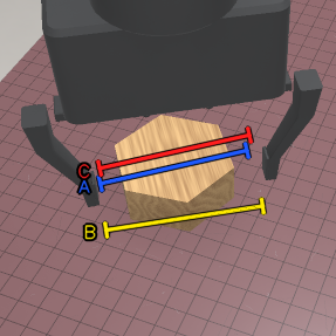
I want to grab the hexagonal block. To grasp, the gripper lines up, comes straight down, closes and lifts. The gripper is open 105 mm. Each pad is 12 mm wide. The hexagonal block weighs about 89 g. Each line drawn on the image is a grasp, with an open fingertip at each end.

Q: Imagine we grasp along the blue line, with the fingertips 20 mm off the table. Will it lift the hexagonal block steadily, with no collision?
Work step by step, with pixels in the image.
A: Open fingertips: [100, 183] and [246, 150]
Way in: clear.
The fingers overlap it by 10 mm from their tips.
Width at the pads: 74 mm
Once gripped, the pads press on it head-on.
Weight: about 89 g
Center of mass: [175, 171], 0 mm horizontally from the middle of where it's gripped
The pads can hold that.
Answer: Yes.
